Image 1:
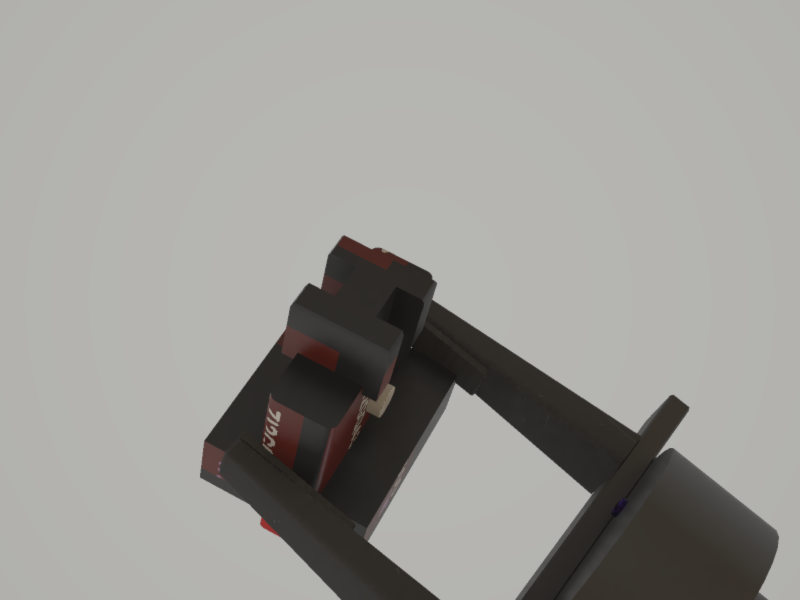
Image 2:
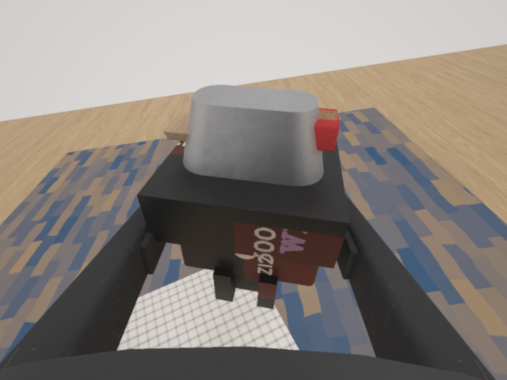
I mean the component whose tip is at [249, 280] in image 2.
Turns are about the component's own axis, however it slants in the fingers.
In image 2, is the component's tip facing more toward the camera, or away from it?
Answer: away
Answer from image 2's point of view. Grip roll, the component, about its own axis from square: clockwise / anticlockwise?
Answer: clockwise
